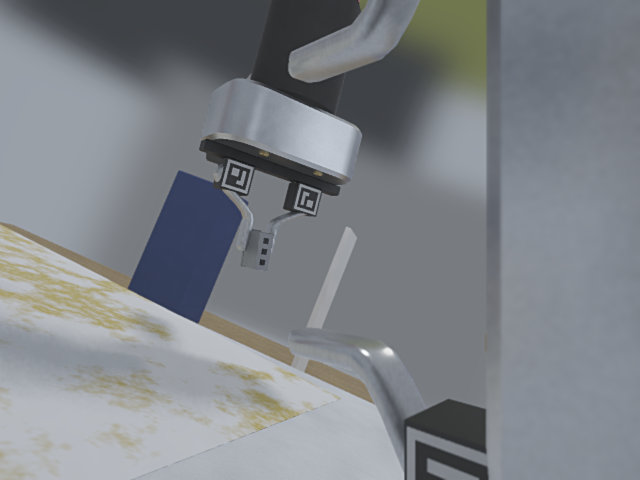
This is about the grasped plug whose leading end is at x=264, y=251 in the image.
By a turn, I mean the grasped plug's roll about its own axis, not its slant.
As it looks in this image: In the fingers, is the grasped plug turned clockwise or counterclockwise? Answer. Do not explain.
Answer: counterclockwise

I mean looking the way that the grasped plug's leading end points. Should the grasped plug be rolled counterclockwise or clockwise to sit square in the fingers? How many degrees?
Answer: counterclockwise, 5°

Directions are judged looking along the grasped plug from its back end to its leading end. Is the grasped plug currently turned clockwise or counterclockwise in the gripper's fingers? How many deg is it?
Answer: clockwise, 5°

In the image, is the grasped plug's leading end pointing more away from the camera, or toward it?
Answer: toward
